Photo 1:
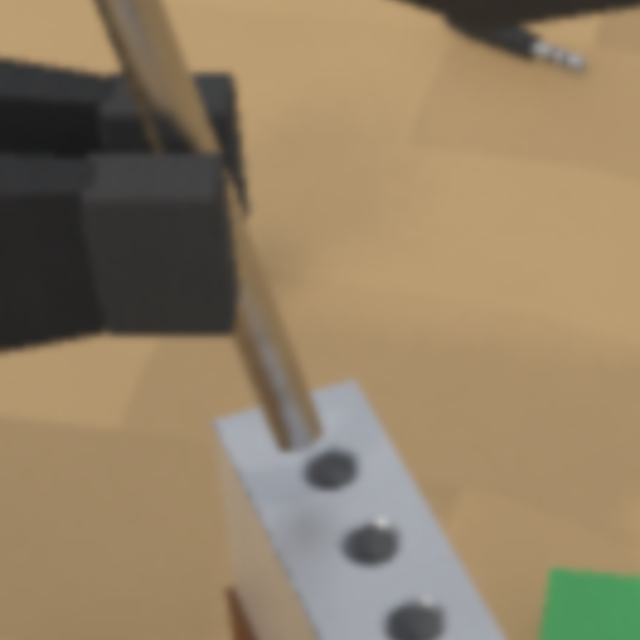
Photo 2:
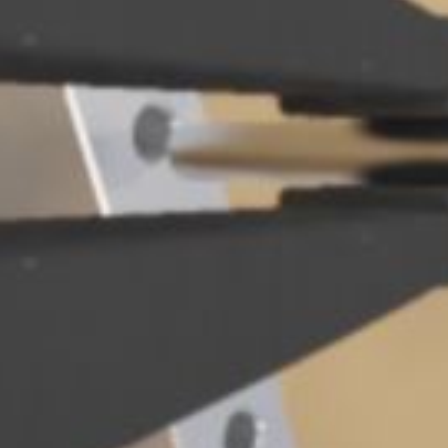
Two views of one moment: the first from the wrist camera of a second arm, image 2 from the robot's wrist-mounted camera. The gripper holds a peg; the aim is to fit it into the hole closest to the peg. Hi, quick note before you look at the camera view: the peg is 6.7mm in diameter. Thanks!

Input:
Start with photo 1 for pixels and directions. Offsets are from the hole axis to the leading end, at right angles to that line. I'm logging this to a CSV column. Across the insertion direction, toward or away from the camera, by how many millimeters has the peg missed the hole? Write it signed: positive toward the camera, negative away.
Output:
2
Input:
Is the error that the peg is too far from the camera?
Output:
No
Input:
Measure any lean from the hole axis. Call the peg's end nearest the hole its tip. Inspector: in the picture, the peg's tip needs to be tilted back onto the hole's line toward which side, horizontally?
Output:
Left
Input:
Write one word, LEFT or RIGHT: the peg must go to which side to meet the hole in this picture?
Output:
RIGHT
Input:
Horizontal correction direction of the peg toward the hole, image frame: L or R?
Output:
R
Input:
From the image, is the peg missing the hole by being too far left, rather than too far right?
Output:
Yes
